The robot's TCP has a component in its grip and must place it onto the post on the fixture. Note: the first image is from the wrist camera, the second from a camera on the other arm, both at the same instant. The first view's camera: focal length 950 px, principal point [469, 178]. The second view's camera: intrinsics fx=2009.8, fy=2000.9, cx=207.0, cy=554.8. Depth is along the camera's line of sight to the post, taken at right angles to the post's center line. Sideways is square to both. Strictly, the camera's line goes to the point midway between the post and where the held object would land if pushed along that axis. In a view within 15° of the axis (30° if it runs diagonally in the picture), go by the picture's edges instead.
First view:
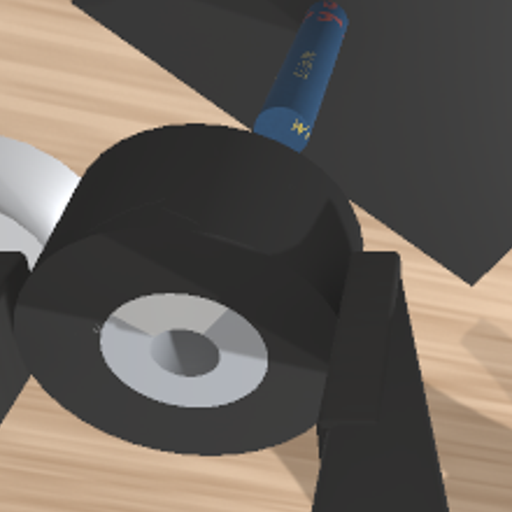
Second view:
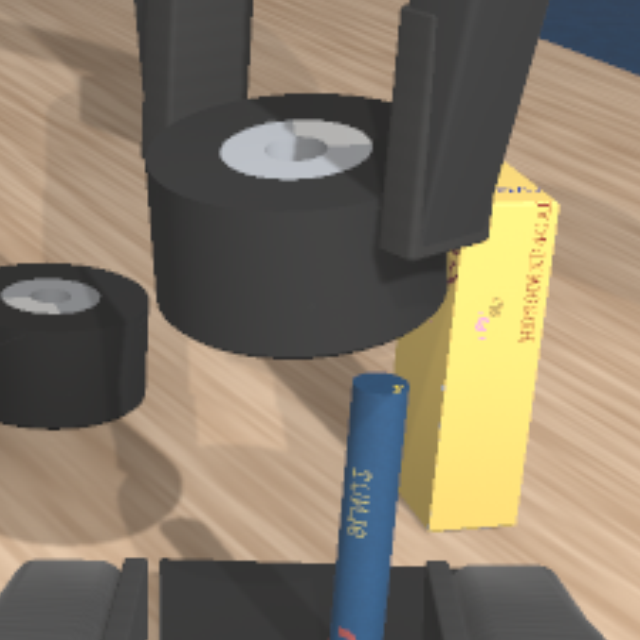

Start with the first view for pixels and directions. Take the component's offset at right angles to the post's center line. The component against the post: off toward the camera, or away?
away
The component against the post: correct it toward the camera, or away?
toward the camera
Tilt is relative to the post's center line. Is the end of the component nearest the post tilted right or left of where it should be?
left
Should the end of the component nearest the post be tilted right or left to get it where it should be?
right
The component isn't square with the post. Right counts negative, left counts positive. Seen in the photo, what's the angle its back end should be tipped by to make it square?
4.0°
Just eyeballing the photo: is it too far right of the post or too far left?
It's too far left.
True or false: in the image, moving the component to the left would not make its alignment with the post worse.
False
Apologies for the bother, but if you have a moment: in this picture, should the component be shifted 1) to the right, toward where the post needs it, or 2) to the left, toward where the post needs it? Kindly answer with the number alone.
1
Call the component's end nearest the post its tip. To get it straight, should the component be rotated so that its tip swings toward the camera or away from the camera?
Away from the camera
